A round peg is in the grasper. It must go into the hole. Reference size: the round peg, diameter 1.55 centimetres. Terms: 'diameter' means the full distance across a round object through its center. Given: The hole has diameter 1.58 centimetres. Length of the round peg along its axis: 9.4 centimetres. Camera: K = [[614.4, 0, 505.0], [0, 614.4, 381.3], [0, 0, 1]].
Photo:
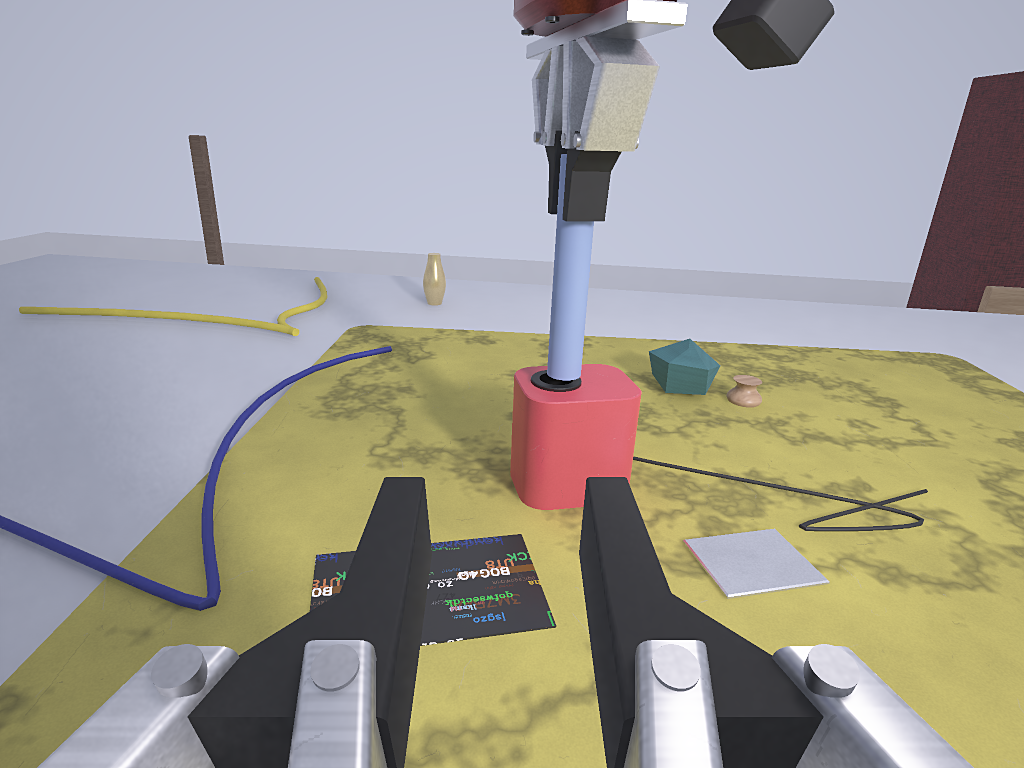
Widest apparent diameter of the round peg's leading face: 34 px
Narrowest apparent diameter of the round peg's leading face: 12 px
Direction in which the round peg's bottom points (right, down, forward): [-0.03, 0.92, 0.38]
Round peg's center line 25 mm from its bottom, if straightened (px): [567, 321]
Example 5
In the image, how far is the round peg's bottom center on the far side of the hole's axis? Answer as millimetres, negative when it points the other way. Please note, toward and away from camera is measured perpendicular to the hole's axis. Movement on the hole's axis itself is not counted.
-3.0
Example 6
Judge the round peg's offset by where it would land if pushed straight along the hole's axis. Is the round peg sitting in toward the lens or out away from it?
in
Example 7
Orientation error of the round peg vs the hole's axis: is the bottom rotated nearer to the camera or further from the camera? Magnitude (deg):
0 deg
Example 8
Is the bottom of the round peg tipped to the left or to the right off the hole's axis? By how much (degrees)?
0 deg
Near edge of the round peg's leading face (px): [563, 380]
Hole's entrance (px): [556, 378]
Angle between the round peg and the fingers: 0 deg
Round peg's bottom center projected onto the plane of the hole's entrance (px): [563, 381]
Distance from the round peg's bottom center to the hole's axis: 4.5 mm
